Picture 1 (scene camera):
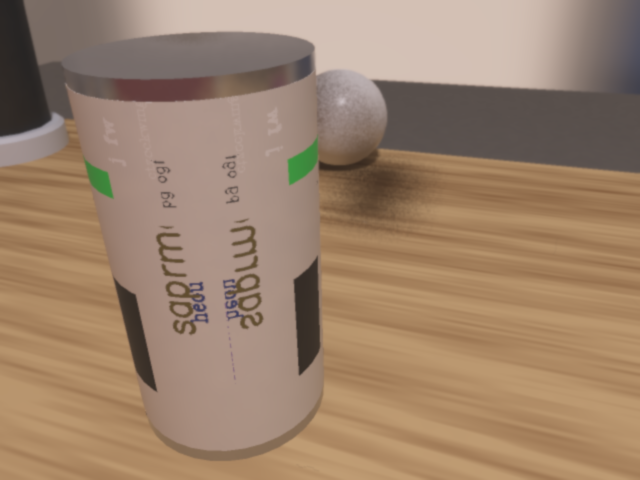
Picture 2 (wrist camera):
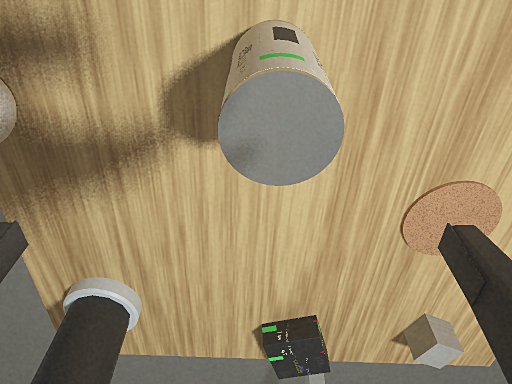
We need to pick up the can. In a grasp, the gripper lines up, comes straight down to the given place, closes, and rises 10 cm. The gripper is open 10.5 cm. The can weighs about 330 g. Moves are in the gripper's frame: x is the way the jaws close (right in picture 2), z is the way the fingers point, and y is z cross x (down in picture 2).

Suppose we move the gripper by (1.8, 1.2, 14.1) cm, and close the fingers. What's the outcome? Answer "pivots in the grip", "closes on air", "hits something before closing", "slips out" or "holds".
holds

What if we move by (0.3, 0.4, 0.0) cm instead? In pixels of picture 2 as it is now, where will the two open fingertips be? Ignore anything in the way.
(39, 245) and (447, 247)

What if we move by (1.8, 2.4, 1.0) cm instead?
(125, 269) and (464, 272)
